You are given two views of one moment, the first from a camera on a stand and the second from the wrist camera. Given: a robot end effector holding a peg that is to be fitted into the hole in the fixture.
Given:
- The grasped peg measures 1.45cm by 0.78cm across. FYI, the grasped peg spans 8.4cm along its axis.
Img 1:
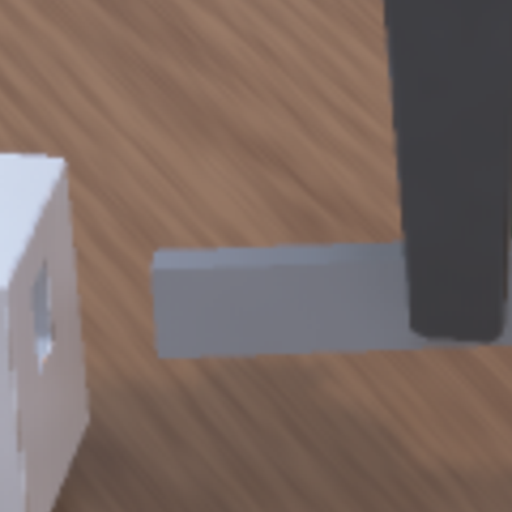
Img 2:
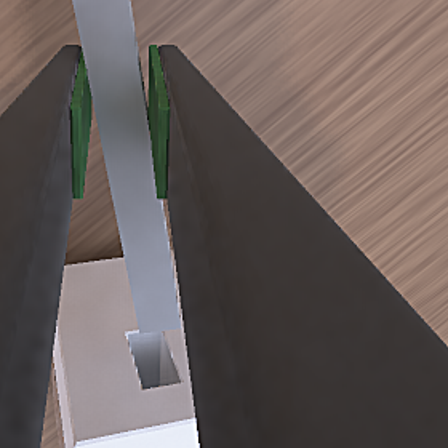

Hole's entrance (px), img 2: (152, 355)
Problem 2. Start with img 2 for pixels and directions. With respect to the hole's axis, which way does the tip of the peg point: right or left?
Right
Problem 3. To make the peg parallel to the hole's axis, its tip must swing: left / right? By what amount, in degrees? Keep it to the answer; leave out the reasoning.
9 degrees left
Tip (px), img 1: (156, 304)
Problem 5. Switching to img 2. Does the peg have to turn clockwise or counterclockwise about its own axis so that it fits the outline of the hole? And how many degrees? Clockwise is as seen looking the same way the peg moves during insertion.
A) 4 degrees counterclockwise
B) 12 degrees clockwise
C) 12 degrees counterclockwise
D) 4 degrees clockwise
C
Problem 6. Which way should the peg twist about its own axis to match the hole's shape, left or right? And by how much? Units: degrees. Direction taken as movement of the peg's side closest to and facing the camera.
12 degrees right
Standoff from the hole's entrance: 18 mm
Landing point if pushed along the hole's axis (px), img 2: (155, 369)
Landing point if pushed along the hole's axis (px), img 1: (41, 295)
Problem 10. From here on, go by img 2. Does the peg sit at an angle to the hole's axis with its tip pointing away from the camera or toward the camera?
Away
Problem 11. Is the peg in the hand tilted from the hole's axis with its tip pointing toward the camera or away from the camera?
Away
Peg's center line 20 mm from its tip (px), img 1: (289, 299)
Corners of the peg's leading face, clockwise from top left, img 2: (137, 277), (174, 272), (181, 328), (139, 333)
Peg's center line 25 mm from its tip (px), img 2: (139, 197)
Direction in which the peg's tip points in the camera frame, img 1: [-1.00, 0.04, -0.07]
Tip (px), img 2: (157, 301)
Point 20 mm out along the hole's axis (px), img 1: (172, 325)
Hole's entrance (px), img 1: (42, 315)
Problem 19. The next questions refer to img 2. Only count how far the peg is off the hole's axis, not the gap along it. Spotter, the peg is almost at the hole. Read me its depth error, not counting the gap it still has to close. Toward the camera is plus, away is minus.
+3 mm
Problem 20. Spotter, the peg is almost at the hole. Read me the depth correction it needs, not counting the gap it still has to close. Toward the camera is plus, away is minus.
-3 mm
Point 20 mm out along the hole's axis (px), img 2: (154, 279)
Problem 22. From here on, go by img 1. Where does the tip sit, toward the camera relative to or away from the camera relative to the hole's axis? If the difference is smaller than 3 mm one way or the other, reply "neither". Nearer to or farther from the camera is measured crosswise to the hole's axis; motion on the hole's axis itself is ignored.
neither
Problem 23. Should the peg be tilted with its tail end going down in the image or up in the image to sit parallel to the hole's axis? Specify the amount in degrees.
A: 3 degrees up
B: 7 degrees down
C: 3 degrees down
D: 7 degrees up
B
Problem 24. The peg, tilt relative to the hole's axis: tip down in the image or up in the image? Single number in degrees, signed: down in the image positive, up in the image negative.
+7
